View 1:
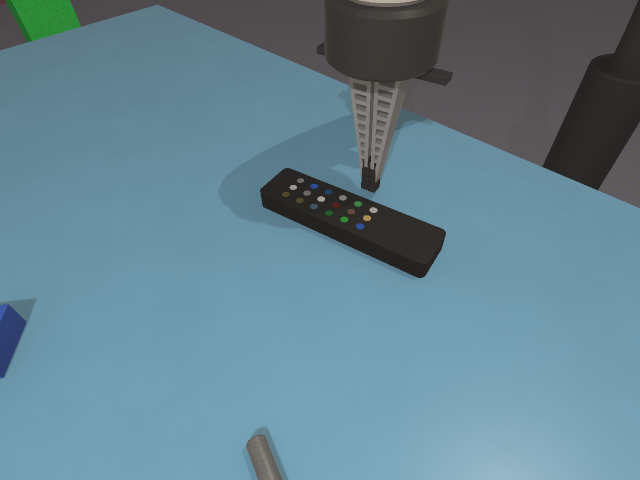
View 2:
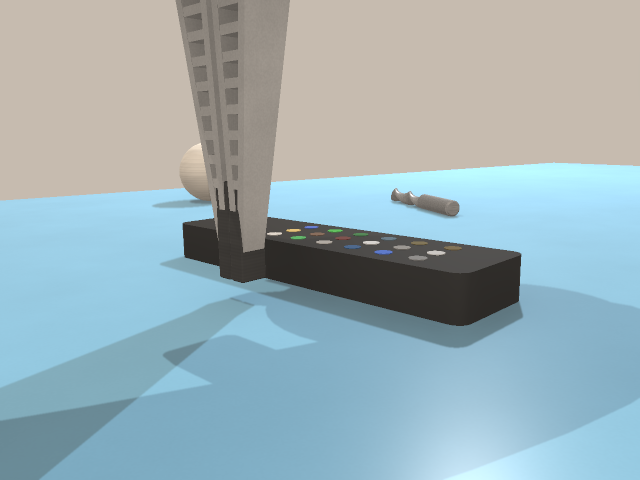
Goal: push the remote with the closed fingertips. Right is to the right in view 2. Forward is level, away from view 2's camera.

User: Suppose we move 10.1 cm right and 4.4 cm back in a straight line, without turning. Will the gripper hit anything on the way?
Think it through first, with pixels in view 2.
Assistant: Path of the gripper's tip: (242, 277) to (541, 307)
Height above the table: 0.8 cm to 0.8 cm
After 5.8 cm, a finger hits the remote at (408, 264).
Answer: Yes
